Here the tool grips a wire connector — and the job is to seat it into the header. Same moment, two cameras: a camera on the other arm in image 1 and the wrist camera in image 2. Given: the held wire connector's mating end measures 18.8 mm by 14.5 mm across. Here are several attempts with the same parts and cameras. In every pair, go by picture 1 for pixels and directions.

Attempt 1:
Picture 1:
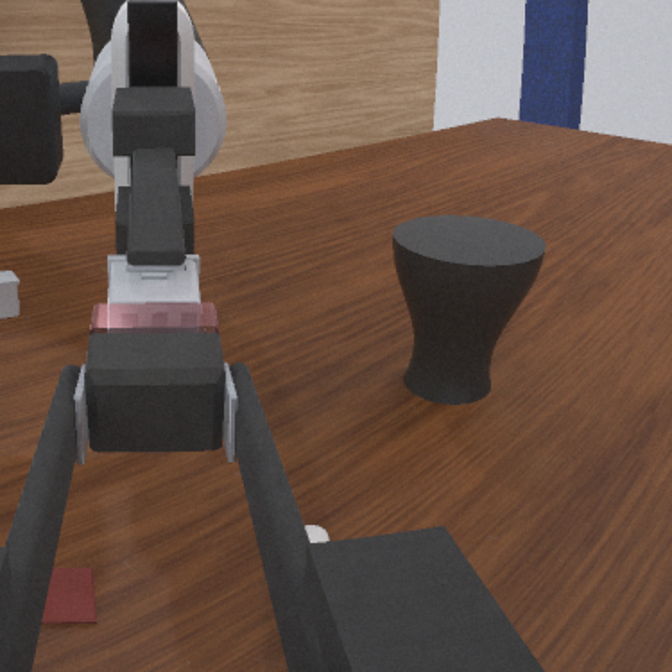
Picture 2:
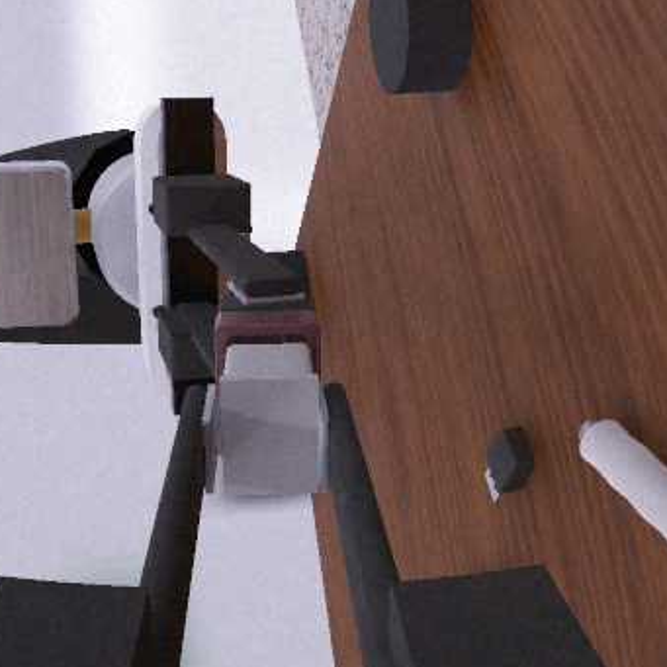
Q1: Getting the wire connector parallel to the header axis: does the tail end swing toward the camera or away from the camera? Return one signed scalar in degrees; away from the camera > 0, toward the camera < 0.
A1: 0
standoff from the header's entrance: 4 mm

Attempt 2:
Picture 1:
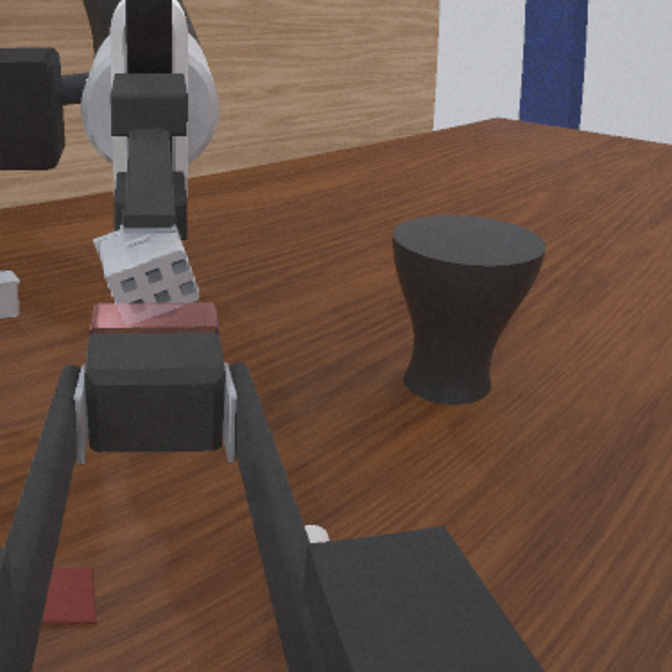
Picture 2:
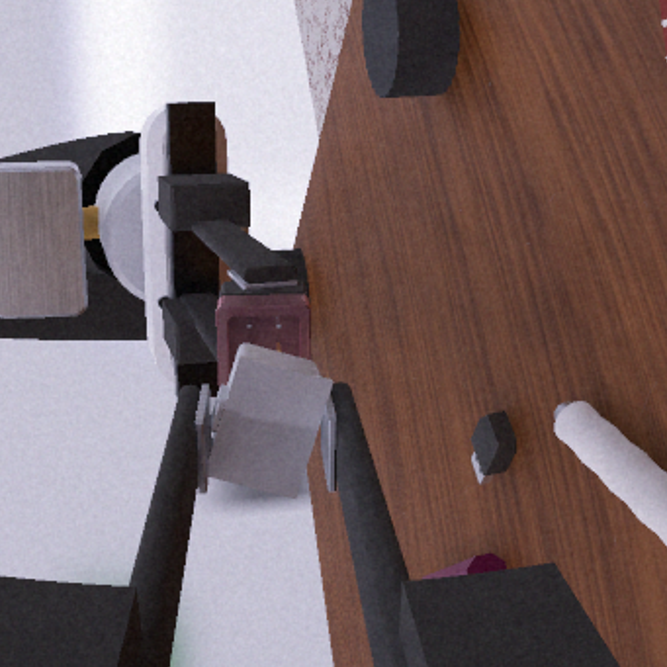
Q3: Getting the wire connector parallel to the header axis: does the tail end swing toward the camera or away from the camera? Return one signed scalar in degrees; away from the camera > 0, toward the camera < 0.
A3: -1
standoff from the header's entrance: 22 mm

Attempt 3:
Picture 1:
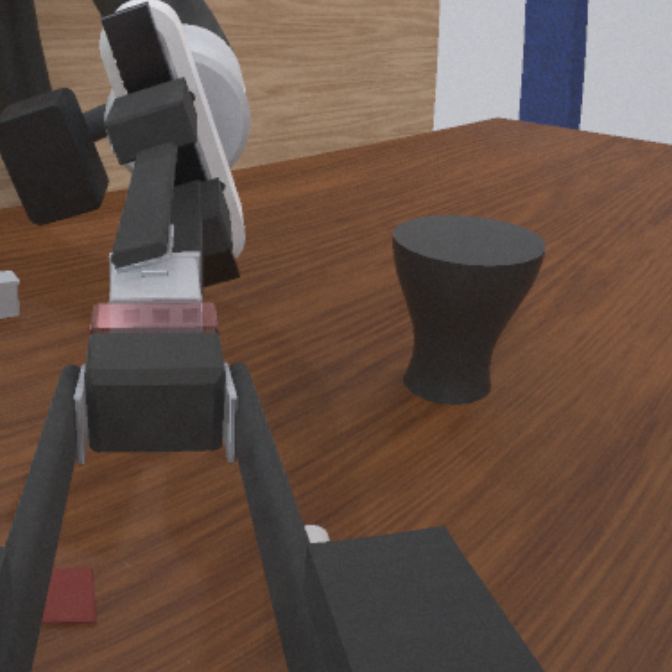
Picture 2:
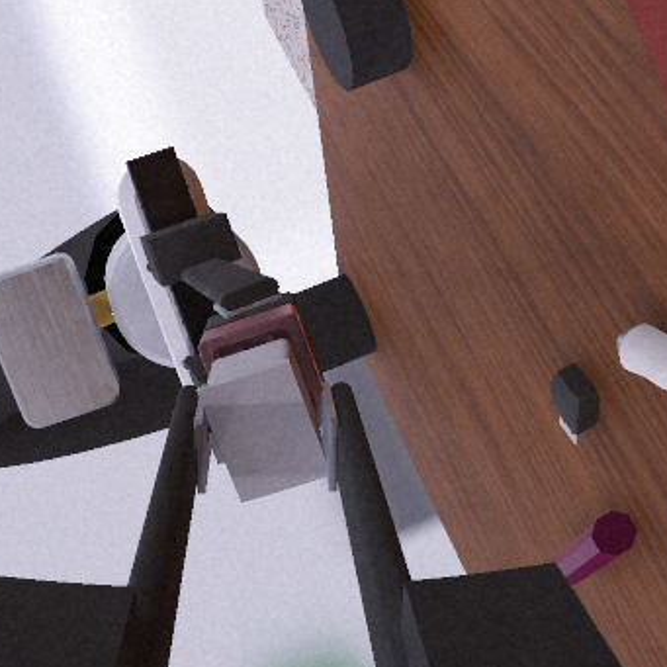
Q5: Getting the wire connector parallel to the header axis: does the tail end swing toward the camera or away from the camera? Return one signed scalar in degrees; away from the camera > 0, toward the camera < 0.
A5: 0
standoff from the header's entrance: 5 mm

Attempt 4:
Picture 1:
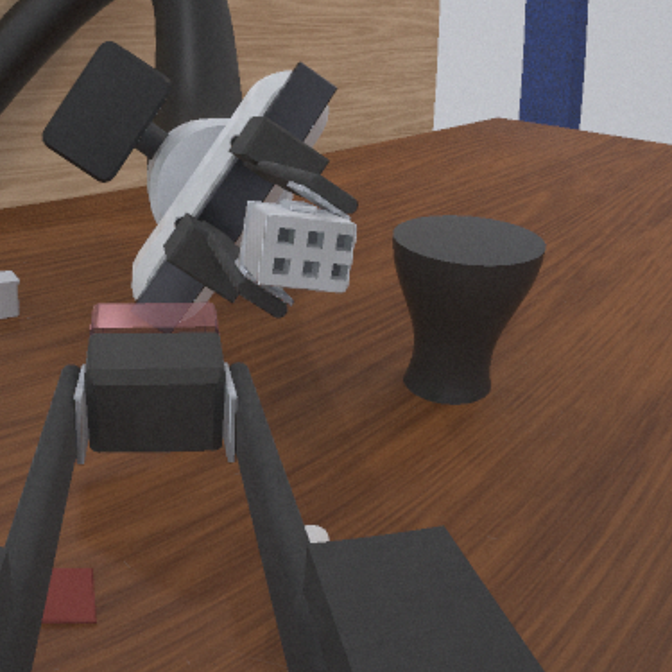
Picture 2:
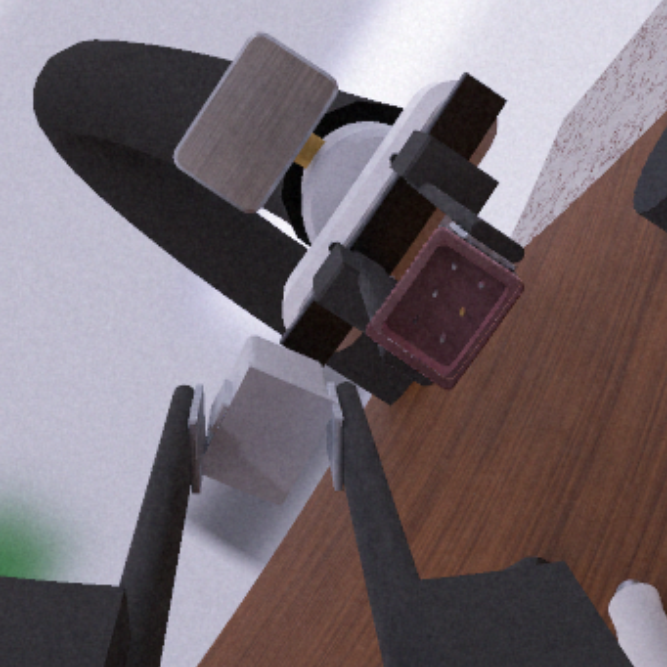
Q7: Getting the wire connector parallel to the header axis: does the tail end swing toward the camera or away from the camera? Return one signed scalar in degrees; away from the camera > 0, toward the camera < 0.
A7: -16
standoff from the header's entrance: 4 mm

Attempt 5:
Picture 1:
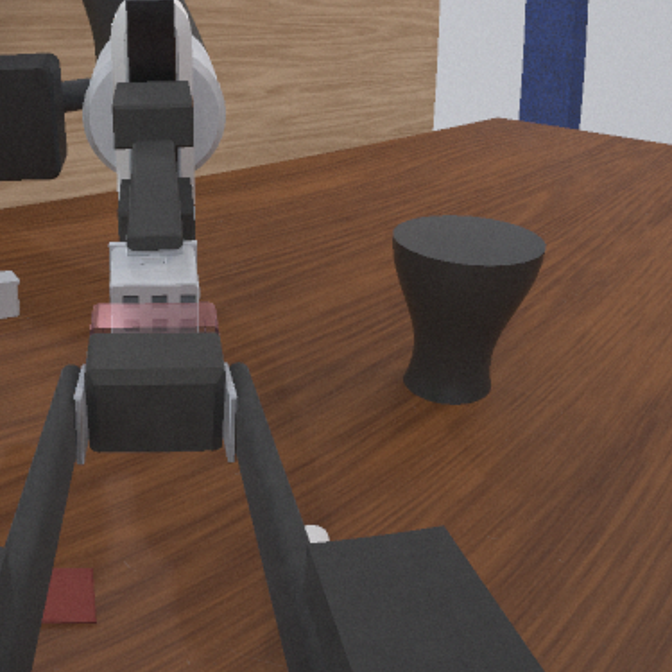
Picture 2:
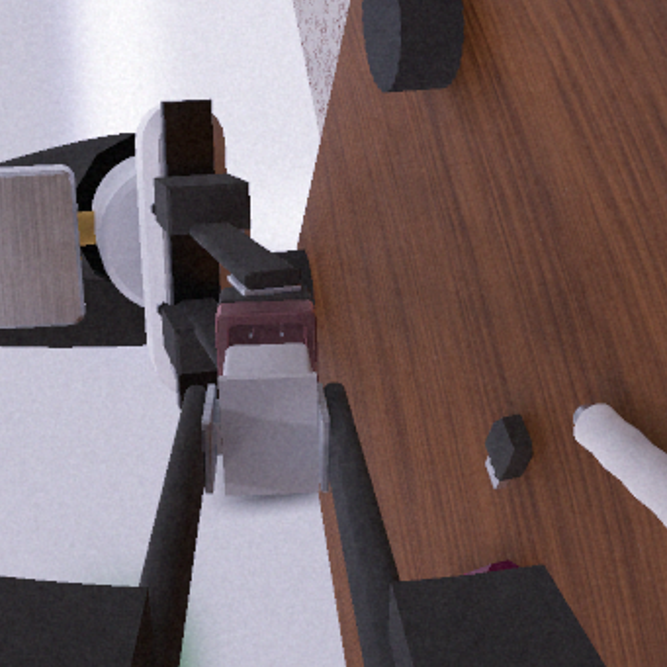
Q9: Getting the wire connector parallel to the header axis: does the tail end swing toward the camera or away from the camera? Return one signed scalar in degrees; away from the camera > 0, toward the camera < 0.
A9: 0
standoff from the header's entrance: 11 mm

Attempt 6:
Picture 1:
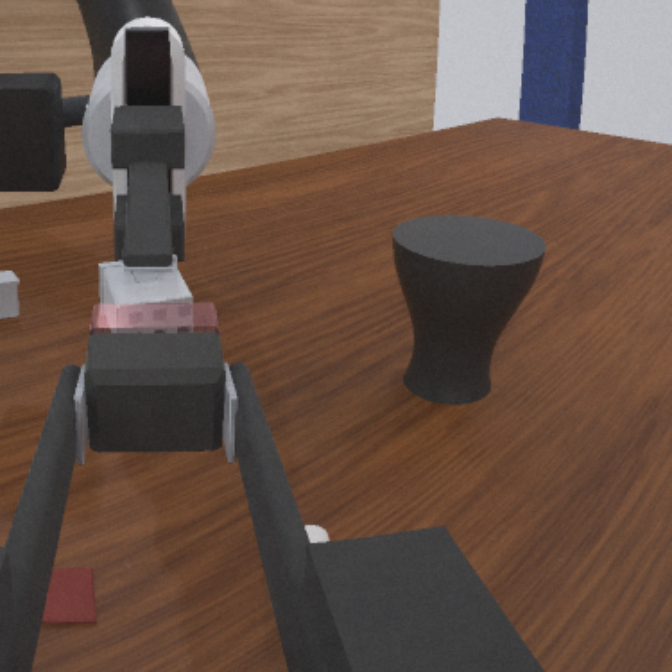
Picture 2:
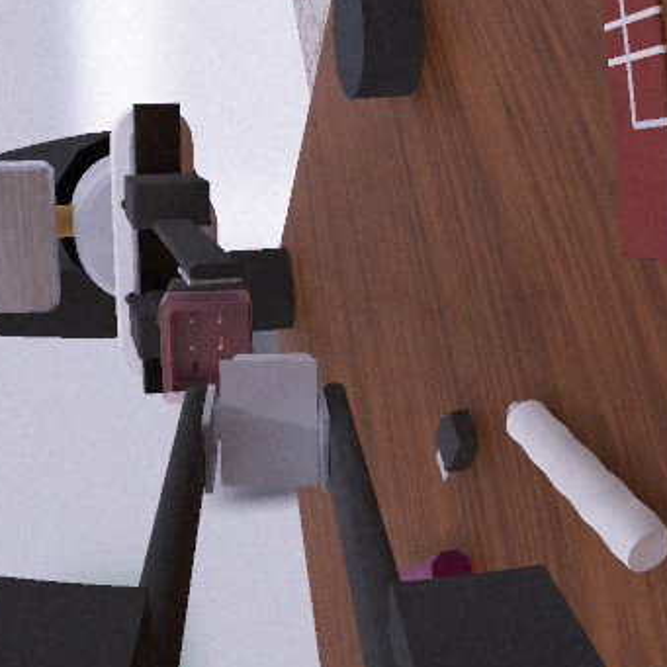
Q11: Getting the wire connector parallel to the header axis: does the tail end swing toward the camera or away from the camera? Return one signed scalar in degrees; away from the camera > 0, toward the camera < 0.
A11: 3
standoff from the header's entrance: 28 mm
